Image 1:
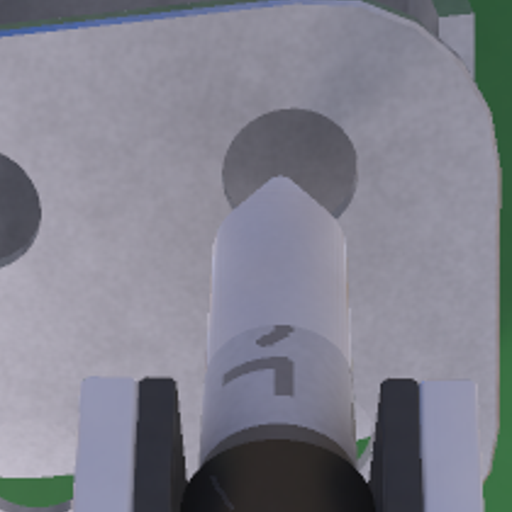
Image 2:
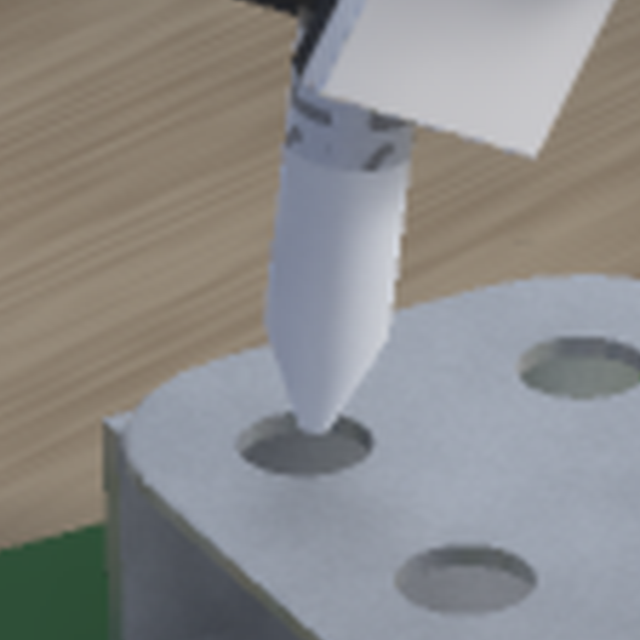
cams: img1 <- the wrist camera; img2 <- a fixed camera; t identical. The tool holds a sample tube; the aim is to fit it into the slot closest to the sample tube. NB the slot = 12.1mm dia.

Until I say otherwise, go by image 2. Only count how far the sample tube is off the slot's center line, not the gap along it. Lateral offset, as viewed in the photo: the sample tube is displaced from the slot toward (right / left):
Right
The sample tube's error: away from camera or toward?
Toward the camera.
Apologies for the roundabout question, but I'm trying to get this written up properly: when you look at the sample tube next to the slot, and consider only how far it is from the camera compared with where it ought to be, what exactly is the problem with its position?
It's too close to the camera
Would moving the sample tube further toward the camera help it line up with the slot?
No
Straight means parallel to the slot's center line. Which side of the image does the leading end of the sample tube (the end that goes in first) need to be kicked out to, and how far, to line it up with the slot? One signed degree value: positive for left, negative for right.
-7°
